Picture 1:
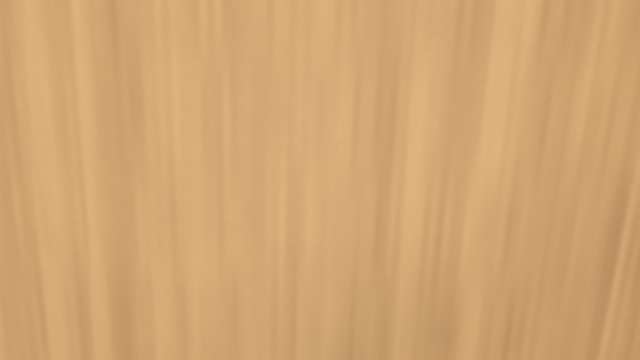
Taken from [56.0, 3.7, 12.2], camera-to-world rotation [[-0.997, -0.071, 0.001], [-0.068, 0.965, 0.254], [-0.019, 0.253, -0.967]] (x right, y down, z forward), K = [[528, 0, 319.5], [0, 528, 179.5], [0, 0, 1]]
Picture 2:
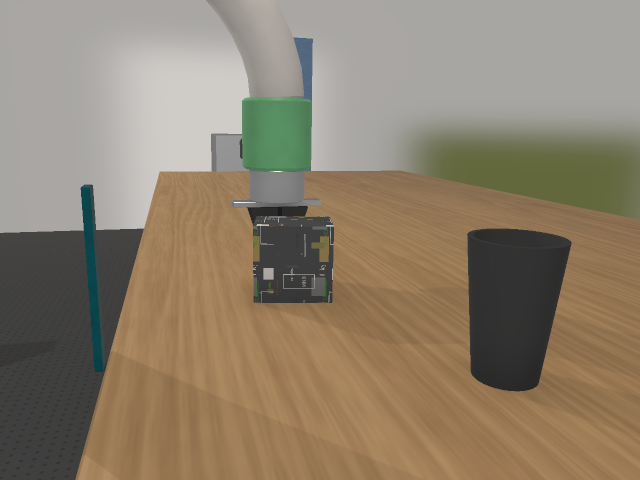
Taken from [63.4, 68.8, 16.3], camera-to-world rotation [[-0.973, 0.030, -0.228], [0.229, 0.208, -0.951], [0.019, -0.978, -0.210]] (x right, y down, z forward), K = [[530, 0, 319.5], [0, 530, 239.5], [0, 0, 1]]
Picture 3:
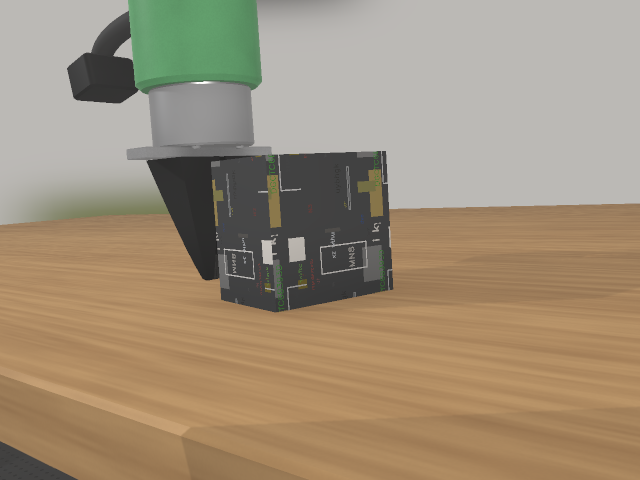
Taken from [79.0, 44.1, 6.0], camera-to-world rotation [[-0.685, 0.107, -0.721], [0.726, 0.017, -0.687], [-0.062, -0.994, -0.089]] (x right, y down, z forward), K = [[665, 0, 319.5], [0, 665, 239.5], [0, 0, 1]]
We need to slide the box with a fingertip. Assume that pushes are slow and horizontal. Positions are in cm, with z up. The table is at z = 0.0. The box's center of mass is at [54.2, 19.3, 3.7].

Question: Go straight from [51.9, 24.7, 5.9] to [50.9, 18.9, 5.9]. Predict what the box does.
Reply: It slides, and turns counterclockwise by about 40° (seen from above).
